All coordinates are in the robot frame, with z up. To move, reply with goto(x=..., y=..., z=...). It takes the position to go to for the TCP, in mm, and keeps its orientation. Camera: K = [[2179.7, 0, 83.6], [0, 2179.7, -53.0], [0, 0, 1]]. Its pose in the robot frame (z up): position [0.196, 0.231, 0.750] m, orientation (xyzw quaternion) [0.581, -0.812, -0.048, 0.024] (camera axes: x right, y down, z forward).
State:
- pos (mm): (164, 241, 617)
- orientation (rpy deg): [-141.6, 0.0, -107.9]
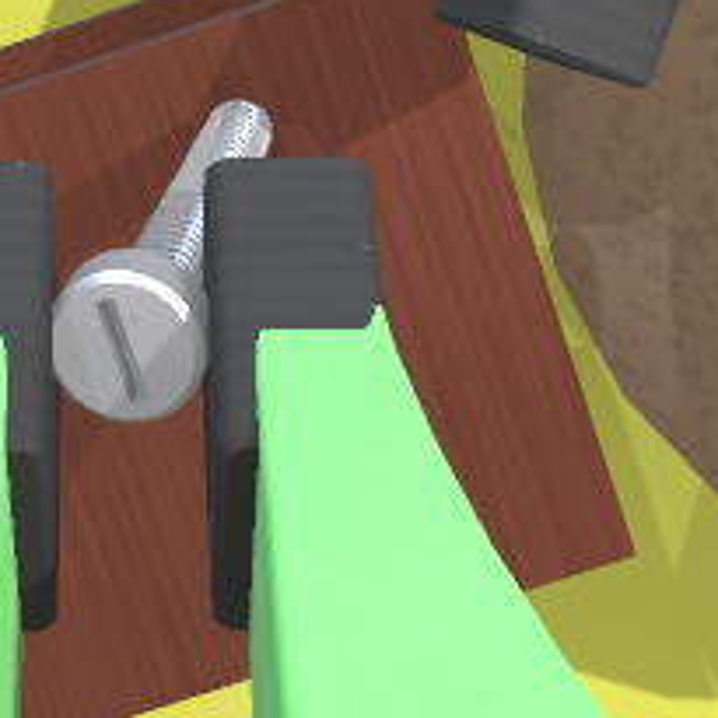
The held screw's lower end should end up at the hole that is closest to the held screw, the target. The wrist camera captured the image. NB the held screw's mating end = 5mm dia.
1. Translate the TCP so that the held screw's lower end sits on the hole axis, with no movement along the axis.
goto(x=160, y=239, z=617)

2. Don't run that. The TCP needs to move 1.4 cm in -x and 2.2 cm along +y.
goto(x=150, y=263, z=617)
